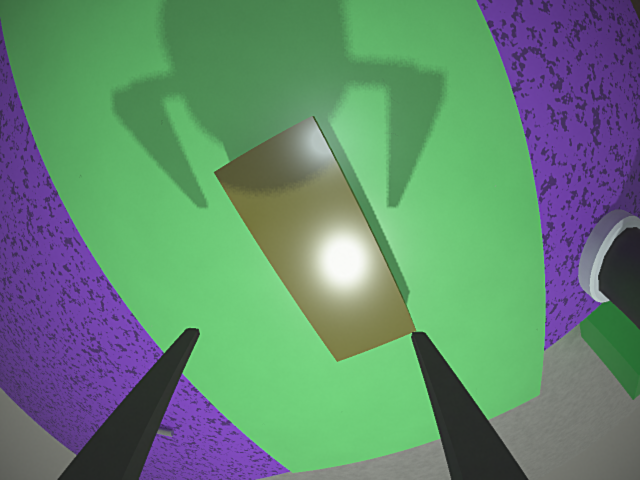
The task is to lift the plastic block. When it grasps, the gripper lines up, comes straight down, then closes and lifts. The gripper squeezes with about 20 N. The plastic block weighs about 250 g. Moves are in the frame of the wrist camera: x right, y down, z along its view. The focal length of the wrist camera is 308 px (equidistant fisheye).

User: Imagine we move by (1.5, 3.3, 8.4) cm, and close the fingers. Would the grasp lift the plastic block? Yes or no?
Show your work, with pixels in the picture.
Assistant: Open fingertips: (261, 342) and (396, 342)
Their height above the table: 1.4 cm
Way in: clear.
The fingers overlap it by 1.7 cm from their tips.
They only catch its edge, so the first finger pushes it aside.
Answer: No

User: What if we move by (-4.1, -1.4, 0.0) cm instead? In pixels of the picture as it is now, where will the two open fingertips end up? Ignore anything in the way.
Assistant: (129, 299) and (325, 309)

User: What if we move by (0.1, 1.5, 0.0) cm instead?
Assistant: (203, 359) and (410, 363)

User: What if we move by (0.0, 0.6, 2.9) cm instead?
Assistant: (218, 327) and (396, 330)

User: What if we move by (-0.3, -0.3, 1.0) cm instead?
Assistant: (200, 319) and (400, 323)
